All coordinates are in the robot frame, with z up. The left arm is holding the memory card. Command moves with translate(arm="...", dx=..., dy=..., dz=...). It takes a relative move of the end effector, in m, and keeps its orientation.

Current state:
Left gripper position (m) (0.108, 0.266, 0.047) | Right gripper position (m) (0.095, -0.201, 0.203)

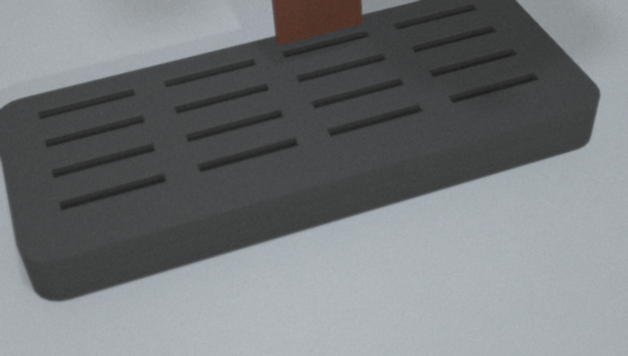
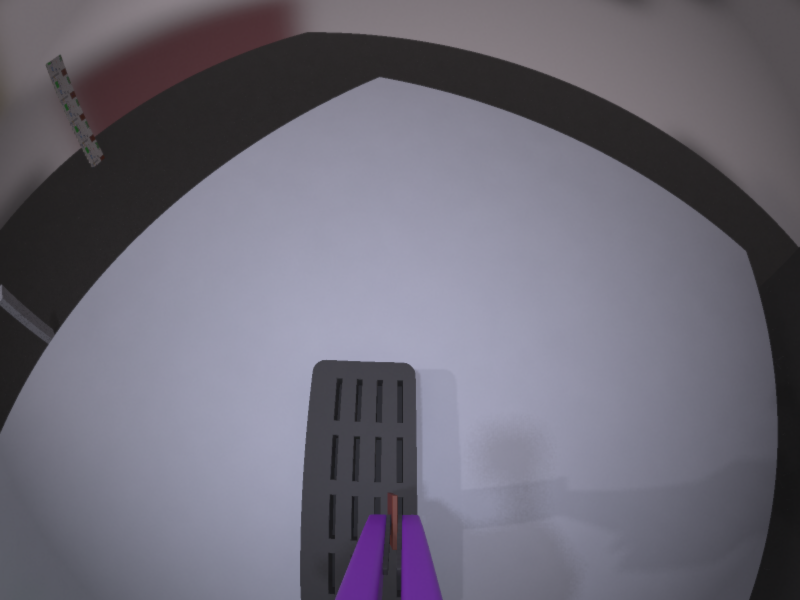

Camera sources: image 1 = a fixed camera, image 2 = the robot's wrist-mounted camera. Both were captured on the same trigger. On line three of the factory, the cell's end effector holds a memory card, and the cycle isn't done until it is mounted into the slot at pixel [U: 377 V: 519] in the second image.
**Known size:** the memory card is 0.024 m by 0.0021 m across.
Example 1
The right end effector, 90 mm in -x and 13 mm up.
translate(arm="right", dx=-0.090, dy=0.000, dz=0.013)
